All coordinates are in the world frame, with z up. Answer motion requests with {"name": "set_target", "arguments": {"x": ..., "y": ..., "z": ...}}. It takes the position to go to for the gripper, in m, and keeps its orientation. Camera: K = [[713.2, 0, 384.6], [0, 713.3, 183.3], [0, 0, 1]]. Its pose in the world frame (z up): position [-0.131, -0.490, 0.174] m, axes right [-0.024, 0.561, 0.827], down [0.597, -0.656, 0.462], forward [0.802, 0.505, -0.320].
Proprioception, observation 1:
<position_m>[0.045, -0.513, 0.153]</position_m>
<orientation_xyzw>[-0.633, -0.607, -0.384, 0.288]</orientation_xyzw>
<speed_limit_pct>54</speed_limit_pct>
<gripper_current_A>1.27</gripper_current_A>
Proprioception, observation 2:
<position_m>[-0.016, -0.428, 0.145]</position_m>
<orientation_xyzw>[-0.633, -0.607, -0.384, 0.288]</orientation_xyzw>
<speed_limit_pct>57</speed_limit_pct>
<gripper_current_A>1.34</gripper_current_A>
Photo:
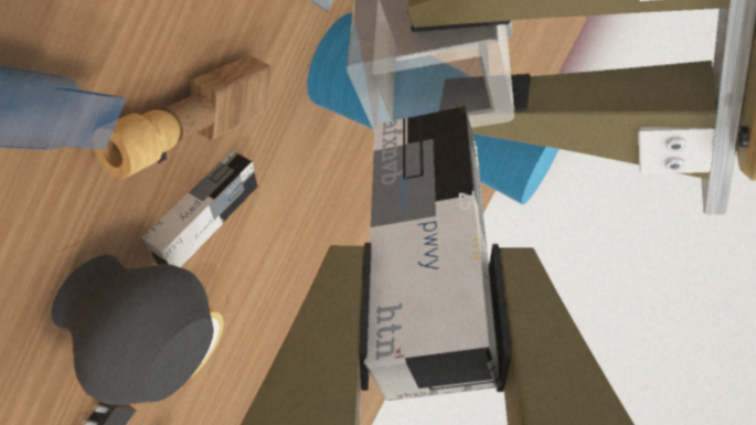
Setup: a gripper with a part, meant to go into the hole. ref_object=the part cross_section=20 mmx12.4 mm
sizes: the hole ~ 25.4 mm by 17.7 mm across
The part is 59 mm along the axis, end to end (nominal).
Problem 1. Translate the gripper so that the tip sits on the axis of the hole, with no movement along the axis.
{"name": "set_target", "arguments": {"x": -0.011, "y": -0.427, "z": 0.147}}

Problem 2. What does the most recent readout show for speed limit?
57%

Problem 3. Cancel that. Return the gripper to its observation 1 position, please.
{"name": "set_target", "arguments": {"x": 0.045, "y": -0.513, "z": 0.153}}

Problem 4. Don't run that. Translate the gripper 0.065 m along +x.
{"name": "set_target", "arguments": {"x": 0.049, "y": -0.428, "z": 0.145}}
